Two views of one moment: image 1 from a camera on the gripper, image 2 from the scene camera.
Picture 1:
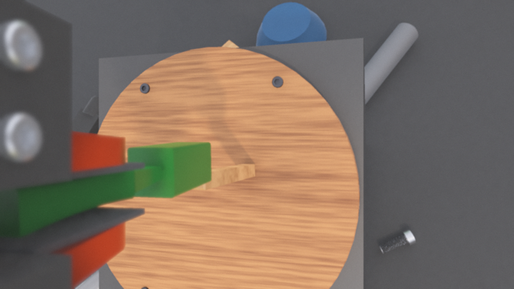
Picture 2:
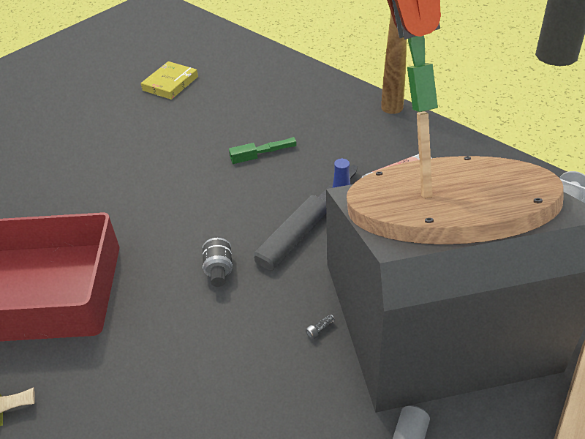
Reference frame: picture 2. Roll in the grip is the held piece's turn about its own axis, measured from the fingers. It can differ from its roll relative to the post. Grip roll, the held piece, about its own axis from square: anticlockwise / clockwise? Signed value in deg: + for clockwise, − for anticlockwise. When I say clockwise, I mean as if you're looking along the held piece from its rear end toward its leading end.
0
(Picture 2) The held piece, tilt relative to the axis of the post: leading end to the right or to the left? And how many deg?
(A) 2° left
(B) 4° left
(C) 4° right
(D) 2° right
C
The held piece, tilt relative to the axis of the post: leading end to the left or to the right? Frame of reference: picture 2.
right
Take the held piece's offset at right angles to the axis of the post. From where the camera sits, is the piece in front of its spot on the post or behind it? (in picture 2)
in front
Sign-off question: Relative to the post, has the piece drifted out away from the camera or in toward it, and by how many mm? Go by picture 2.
In toward the camera, 5.8 mm
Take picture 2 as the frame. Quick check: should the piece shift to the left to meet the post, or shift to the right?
It should shift to the left.
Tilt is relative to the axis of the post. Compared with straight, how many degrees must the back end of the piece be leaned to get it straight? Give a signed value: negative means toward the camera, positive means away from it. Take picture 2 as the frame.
-2°
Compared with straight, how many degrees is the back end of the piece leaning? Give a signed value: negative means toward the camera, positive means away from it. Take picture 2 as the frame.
+2°
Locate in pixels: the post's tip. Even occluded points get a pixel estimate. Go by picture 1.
(196, 181)
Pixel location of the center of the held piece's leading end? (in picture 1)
(192, 161)
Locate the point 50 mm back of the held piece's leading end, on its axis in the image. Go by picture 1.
(71, 192)
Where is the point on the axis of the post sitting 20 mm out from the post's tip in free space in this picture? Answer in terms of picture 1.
(161, 188)
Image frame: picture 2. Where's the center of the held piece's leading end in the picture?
(425, 108)
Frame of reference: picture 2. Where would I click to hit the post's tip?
(422, 112)
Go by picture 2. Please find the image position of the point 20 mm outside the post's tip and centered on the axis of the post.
(420, 77)
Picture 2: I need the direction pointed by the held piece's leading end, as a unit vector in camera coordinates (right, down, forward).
[0.19, 0.93, 0.31]
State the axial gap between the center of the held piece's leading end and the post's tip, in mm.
3.2 mm
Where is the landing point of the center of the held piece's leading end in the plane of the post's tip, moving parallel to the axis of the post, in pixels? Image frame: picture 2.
(425, 114)
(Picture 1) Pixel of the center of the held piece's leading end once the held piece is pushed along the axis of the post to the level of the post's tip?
(197, 161)
